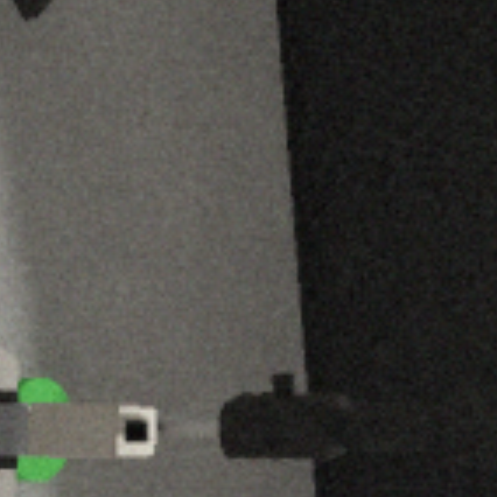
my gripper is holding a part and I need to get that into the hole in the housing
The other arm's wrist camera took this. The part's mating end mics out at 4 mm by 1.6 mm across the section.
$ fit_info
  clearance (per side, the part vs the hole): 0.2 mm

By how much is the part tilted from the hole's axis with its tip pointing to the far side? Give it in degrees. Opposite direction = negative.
0

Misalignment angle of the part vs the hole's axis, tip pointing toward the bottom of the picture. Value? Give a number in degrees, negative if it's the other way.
0

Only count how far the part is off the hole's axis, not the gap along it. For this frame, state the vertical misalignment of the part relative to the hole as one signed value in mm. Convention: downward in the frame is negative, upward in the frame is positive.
+0.9 mm

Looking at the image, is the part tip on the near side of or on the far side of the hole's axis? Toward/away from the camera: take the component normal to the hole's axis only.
far side

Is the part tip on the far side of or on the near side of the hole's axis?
far side

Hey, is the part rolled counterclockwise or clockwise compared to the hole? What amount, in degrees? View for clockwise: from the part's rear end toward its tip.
Unclear from this view: probably between 2° counterclockwise and 43° counterclockwise. I'd look again from closer, or from another side.

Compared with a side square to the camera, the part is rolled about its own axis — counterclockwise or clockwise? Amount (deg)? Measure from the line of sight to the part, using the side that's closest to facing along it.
Can't tell exactly from this view: probably between 7° clockwise and 35° counterclockwise. A closer look or another angle would help.
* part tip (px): (161, 423)
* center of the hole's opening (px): (137, 431)
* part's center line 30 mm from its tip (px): (417, 427)
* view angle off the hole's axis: 59°
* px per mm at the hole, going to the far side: 5.0
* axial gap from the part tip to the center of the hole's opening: 1.1 mm
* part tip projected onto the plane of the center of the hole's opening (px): (152, 423)
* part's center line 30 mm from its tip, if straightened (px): (418, 426)
